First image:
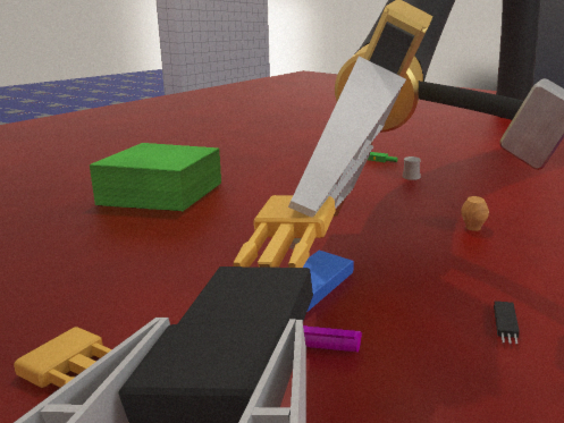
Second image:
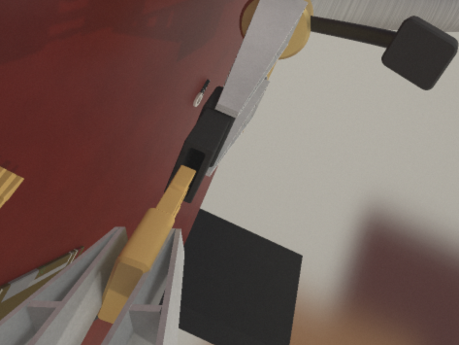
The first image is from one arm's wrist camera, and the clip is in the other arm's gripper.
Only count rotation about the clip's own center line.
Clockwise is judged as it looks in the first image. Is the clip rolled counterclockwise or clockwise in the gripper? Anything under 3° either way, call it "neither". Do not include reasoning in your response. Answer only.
counterclockwise

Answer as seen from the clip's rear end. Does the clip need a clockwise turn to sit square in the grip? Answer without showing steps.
no

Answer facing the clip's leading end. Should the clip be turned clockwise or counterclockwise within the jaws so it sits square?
clockwise

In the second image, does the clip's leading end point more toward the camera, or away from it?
away
